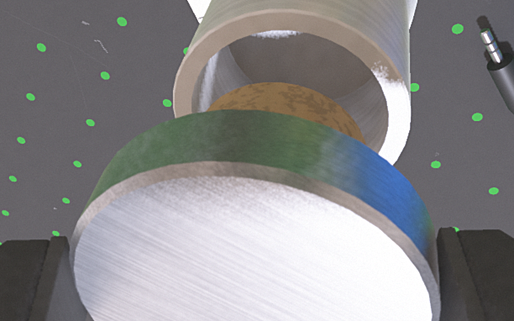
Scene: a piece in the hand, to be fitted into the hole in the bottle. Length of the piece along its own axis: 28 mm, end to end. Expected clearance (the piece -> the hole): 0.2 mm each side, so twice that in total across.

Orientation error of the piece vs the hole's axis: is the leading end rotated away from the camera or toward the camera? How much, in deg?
0.0°

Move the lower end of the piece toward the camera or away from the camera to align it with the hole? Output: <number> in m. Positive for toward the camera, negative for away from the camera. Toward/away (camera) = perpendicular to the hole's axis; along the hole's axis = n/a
0.000

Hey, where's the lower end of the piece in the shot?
(279, 155)

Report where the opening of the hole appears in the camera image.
(287, 119)

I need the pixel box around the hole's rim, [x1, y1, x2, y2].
[191, 30, 389, 192]

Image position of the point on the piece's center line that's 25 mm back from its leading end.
(250, 287)

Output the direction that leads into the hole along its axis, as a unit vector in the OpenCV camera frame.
[0.18, -0.65, 0.74]

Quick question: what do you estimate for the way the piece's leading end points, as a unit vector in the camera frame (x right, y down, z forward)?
[0.18, -0.65, 0.73]

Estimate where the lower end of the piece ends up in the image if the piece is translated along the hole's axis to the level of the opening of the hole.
(287, 119)

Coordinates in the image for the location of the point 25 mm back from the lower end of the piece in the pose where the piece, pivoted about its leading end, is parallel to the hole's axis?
(250, 287)
